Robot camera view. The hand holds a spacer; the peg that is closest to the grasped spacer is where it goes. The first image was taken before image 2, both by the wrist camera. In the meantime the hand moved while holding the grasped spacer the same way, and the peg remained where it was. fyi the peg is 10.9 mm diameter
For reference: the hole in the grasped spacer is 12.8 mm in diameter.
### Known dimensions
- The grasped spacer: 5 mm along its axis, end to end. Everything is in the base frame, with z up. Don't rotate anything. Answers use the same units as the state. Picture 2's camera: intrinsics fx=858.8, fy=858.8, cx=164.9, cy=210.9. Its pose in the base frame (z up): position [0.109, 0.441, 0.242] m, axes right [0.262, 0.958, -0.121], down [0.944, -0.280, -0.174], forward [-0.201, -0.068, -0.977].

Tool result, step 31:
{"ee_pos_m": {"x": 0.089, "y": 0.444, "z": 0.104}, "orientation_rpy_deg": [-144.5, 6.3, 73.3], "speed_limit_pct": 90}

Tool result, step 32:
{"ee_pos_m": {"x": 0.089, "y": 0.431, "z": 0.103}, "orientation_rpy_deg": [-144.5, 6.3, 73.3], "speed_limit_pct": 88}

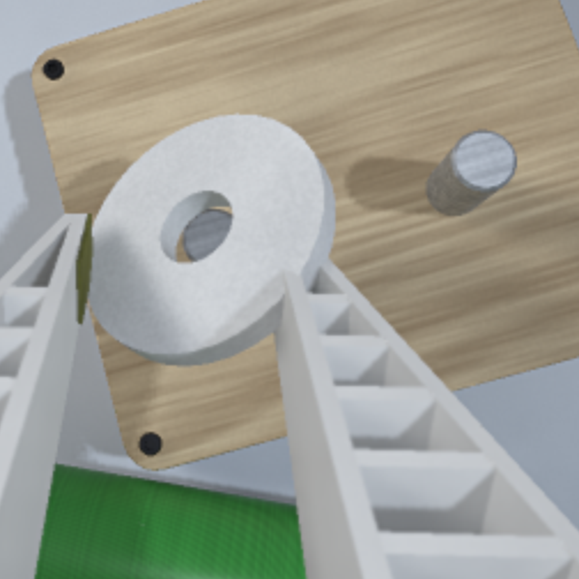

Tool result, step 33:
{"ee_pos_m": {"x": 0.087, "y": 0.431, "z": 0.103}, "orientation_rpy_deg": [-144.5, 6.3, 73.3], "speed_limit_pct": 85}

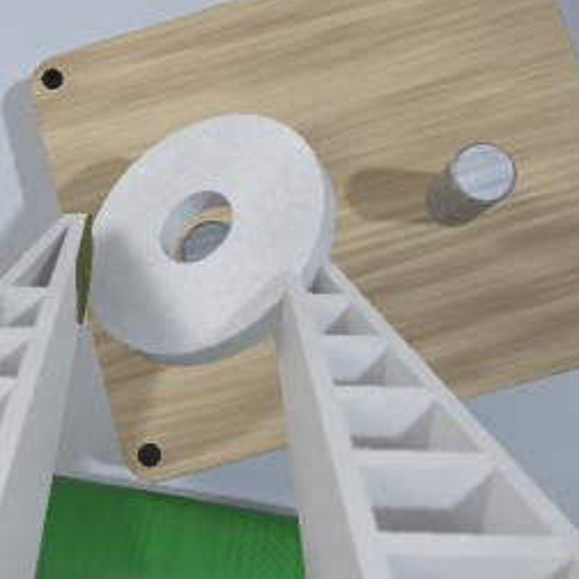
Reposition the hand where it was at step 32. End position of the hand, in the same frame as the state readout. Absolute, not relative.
{"x": 0.089, "y": 0.431, "z": 0.103}
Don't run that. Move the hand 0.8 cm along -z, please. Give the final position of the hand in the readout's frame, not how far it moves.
{"x": 0.087, "y": 0.431, "z": 0.095}
